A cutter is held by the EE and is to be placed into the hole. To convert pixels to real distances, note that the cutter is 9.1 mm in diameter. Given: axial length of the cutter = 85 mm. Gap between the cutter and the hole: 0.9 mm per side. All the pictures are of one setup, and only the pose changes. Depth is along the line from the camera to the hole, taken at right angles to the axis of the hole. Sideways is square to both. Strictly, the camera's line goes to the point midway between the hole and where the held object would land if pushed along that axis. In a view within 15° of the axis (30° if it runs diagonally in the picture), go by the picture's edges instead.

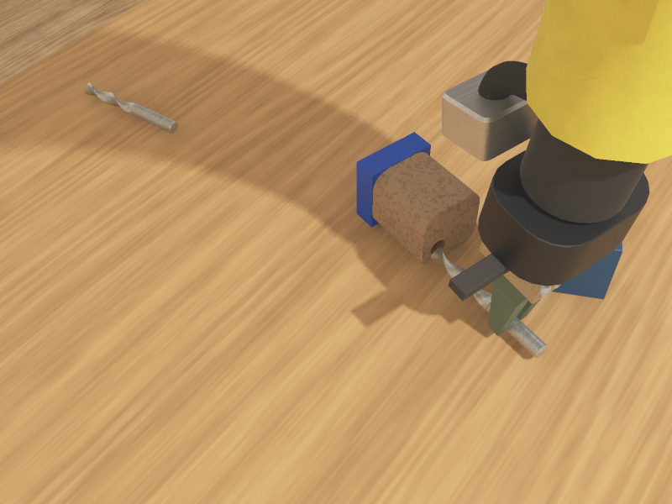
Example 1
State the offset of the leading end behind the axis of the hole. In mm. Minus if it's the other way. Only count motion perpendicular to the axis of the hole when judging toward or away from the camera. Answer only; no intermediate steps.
-1.8

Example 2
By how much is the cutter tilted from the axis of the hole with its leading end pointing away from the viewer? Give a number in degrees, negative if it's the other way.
-1
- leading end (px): (435, 252)
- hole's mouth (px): (437, 247)
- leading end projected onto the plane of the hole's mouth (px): (433, 250)

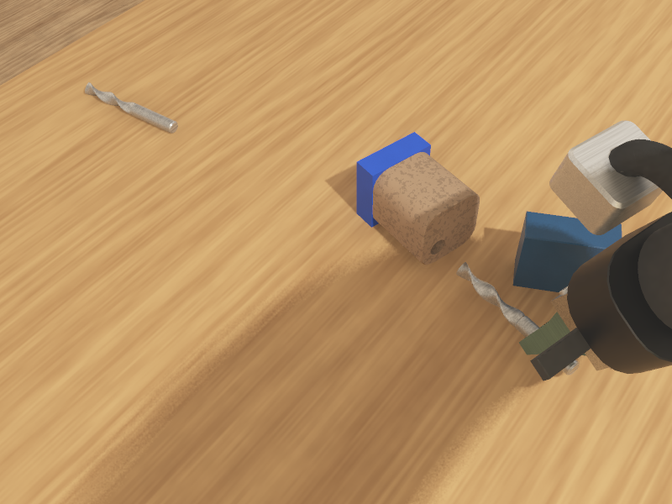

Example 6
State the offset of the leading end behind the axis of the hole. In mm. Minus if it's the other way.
0.0

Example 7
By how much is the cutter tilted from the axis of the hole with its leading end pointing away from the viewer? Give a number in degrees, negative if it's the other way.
0
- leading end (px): (461, 268)
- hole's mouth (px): (437, 247)
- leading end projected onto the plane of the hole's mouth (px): (437, 247)

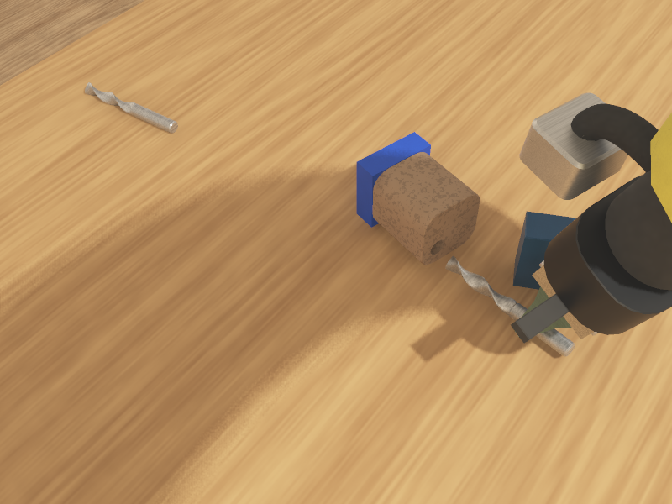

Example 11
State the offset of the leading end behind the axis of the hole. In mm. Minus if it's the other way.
3.5

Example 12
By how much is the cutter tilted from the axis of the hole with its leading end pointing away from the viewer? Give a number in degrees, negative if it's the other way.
-3
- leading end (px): (449, 262)
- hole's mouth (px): (437, 247)
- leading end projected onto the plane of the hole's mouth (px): (437, 251)

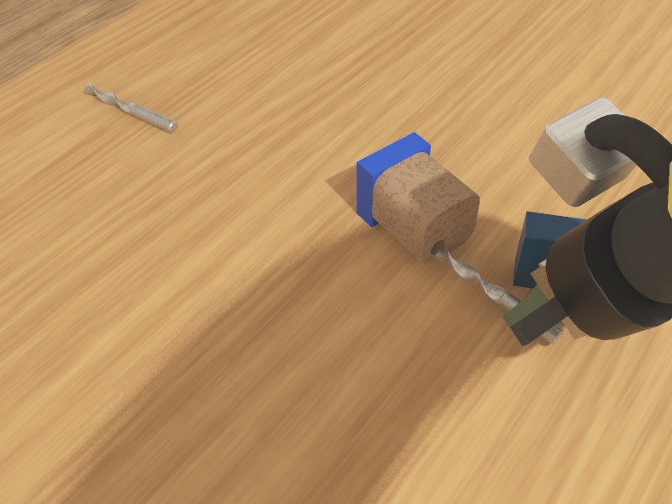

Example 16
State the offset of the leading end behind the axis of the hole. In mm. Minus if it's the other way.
2.3

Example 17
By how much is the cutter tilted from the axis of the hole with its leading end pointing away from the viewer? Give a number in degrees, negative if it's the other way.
-4
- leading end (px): (439, 252)
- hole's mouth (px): (437, 247)
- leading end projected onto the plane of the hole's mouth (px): (437, 250)

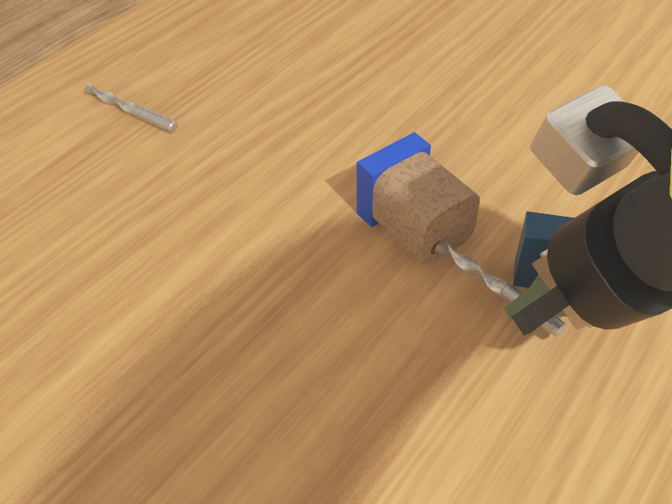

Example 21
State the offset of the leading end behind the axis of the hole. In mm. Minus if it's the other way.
-2.5

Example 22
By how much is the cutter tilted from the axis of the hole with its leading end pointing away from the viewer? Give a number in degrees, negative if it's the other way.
-6
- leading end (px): (439, 244)
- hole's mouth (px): (437, 247)
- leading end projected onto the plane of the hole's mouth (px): (438, 243)

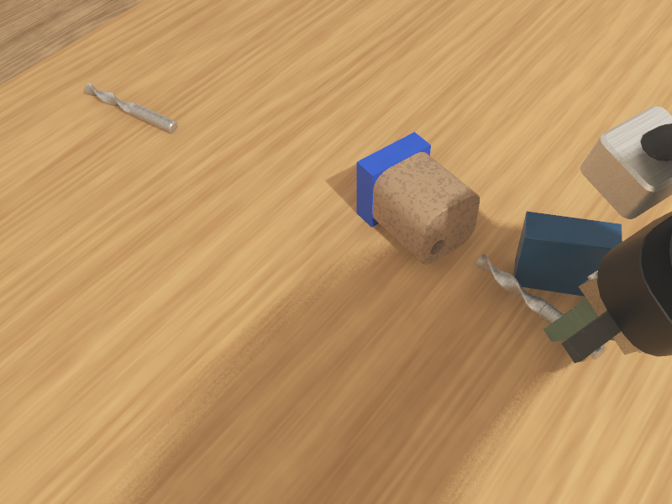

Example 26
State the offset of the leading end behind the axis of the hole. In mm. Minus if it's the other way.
6.1

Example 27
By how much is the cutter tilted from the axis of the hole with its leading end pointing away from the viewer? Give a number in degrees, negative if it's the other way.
-2
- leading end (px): (479, 259)
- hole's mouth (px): (437, 247)
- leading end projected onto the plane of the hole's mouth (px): (453, 236)

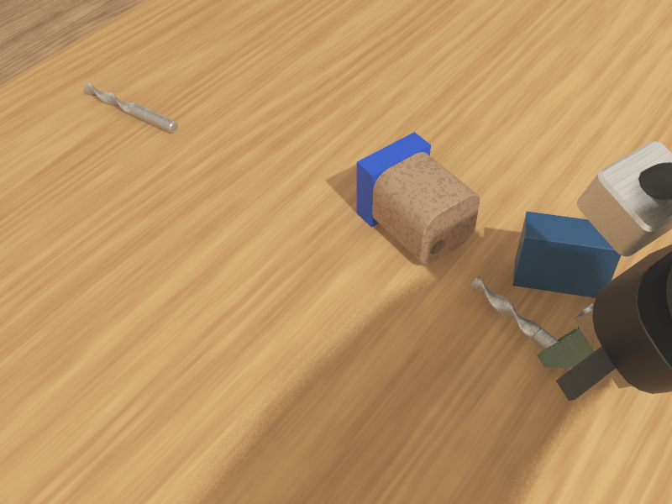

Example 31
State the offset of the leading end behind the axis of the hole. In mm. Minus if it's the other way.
5.5

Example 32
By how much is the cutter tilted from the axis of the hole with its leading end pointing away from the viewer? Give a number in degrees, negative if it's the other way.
-1
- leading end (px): (474, 281)
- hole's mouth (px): (437, 247)
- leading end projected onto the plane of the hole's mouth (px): (440, 250)

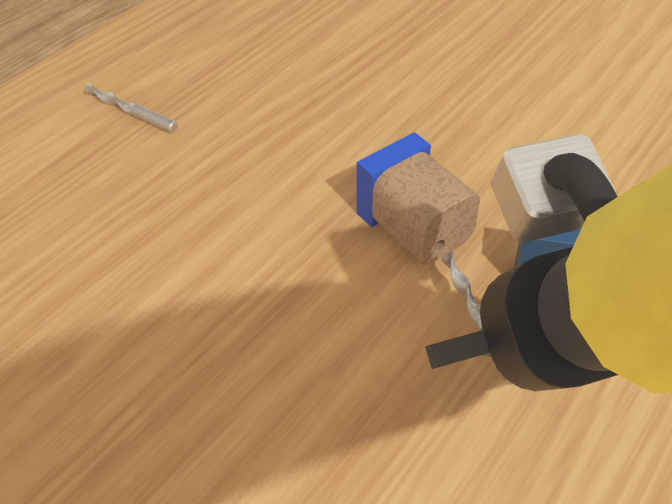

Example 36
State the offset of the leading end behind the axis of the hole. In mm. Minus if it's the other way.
-6.8

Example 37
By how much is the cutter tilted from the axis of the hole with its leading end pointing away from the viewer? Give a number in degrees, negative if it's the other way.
9
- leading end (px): (447, 255)
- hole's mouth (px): (437, 247)
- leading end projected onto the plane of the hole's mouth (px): (433, 243)
